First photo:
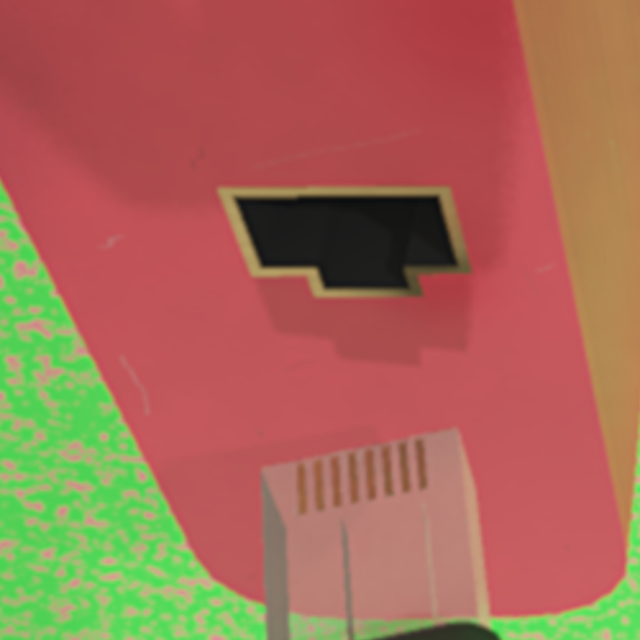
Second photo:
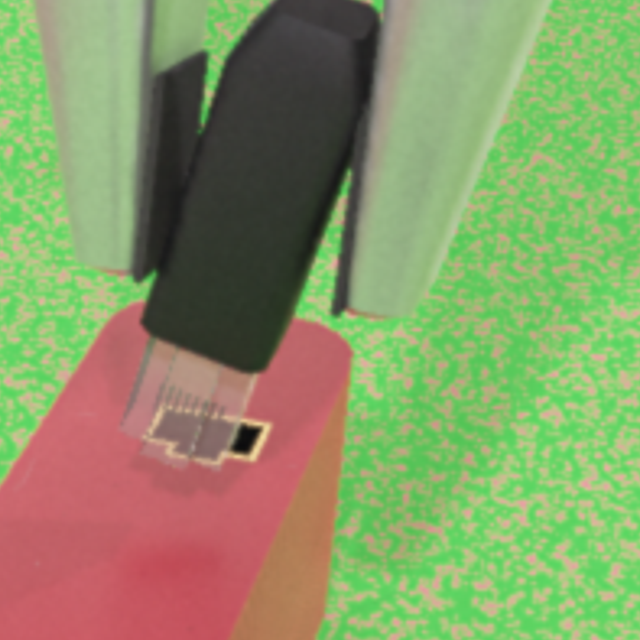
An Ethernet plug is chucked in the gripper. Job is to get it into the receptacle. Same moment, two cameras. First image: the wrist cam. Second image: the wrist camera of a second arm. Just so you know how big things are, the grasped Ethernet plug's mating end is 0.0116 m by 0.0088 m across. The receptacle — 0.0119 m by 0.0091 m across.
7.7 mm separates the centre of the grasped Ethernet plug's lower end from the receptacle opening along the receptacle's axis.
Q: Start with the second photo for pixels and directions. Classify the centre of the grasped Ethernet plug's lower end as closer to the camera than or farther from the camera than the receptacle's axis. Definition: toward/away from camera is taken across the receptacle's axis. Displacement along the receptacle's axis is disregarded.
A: closer
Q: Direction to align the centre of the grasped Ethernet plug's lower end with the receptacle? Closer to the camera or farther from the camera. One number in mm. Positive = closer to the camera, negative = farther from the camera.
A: -13.6
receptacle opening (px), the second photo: (207, 432)
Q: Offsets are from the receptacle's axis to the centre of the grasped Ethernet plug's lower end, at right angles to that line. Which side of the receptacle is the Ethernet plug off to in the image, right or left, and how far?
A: Left, 3.5 mm
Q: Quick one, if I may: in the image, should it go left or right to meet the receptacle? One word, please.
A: right
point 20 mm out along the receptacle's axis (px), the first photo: (277, 537)
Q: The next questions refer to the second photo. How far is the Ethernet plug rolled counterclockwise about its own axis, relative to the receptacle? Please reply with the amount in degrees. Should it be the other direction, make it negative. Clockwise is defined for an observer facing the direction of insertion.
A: 0
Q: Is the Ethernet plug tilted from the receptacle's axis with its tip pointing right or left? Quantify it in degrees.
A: left, 13°
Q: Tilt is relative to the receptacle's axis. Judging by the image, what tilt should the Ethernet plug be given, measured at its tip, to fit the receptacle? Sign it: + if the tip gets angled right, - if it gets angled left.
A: 13°
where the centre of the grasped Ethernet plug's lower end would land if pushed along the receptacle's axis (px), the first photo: (391, 369)
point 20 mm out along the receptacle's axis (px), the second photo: (217, 279)
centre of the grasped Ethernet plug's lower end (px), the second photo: (175, 438)
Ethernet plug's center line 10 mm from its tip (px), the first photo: (381, 620)
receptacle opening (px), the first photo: (348, 231)
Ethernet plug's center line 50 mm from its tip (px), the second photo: (321, 23)
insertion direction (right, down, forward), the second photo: [0.01, 0.82, 0.58]
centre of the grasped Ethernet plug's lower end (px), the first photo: (370, 474)
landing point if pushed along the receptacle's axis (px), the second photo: (172, 496)
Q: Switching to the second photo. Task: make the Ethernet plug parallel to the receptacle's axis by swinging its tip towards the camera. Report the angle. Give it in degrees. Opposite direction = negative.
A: 2
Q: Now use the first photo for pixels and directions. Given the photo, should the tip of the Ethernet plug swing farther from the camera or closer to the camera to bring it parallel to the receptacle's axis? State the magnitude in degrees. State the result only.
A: closer, 5°
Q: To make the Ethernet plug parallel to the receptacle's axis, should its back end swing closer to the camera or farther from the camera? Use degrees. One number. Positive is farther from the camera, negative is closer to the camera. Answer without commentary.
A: 5
